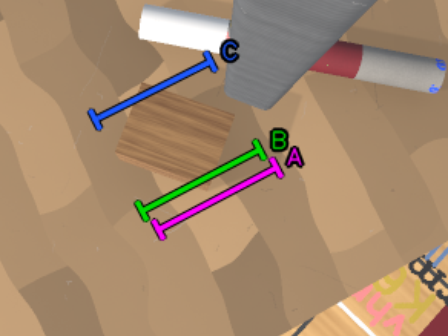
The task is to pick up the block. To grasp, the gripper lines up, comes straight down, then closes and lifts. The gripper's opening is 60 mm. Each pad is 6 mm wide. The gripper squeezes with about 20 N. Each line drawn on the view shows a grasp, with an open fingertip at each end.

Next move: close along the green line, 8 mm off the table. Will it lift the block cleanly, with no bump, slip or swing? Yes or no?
No
